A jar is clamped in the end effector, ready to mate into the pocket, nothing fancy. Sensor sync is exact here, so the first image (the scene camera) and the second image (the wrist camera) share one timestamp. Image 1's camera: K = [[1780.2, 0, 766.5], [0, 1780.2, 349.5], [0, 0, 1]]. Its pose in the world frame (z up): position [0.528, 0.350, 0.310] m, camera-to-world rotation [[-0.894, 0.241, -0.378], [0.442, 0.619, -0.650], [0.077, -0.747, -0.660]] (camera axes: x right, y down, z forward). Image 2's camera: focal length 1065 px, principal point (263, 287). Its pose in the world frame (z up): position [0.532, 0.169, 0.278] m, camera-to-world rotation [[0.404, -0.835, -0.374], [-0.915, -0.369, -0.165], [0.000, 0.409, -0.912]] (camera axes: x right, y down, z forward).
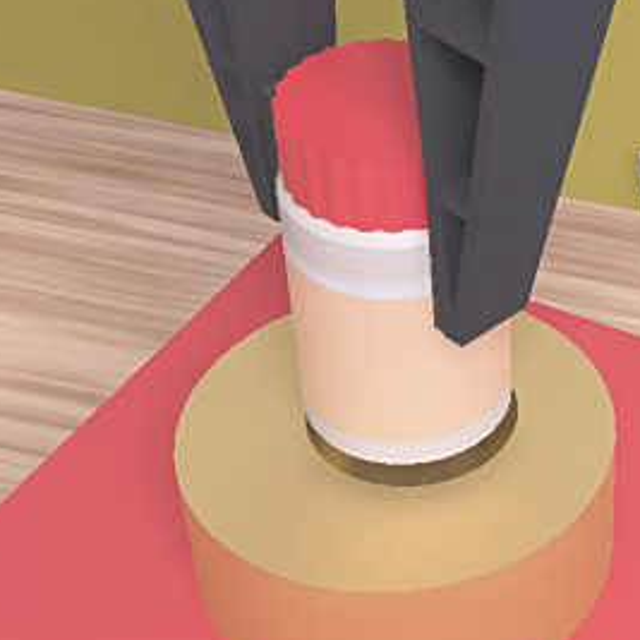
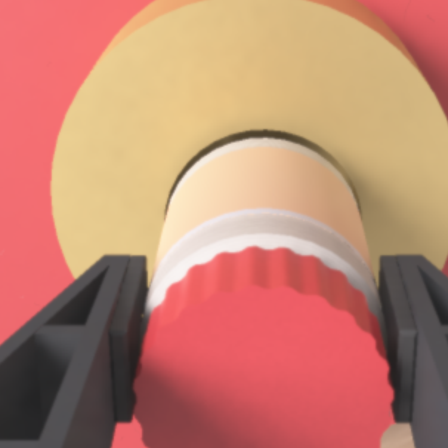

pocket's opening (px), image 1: (412, 411)
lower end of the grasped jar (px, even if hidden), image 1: (409, 400)
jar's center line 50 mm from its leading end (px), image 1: (390, 145)
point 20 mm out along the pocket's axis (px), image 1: (405, 318)
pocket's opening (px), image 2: (263, 225)
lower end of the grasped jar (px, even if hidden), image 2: (263, 228)
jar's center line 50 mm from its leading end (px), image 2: (263, 371)
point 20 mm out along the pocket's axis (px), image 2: (263, 272)
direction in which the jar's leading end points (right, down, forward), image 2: [0.00, -0.41, 0.91]
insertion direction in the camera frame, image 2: [0.00, -0.41, 0.91]
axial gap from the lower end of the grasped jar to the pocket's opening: 2.7 mm
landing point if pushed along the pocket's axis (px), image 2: (263, 223)
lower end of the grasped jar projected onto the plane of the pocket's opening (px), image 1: (410, 413)
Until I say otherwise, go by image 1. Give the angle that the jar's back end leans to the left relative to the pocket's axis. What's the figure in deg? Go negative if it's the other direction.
0
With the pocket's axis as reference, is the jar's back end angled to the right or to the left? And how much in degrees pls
0 deg
